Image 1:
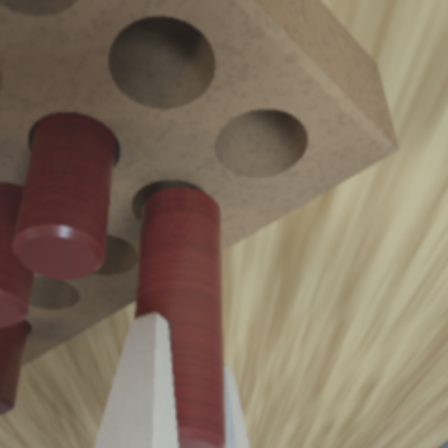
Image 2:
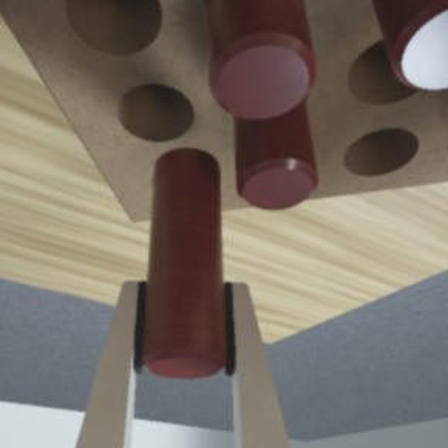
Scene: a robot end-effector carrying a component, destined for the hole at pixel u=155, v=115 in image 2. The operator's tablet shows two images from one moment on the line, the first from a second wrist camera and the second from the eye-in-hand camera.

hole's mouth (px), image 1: [171, 207]
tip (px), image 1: [181, 209]
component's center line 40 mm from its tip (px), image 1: [177, 394]
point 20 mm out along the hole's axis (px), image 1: [170, 281]
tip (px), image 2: [187, 166]
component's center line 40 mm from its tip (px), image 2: [184, 321]
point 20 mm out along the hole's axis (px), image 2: [151, 181]
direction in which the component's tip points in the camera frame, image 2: [0.01, -0.86, 0.51]
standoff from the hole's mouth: 9 mm
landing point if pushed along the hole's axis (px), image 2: [187, 137]
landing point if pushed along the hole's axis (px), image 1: [181, 175]
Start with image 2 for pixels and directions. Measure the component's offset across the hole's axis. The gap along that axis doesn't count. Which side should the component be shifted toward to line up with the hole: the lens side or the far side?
the lens side
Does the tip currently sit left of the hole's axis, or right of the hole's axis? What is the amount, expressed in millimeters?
right, 8 mm
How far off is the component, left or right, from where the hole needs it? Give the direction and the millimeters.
8 mm right
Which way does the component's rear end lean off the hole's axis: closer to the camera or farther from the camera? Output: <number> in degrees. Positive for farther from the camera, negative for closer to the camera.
0
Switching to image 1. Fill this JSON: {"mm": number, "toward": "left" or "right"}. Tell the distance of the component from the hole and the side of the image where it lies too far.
{"mm": 2, "toward": "right"}
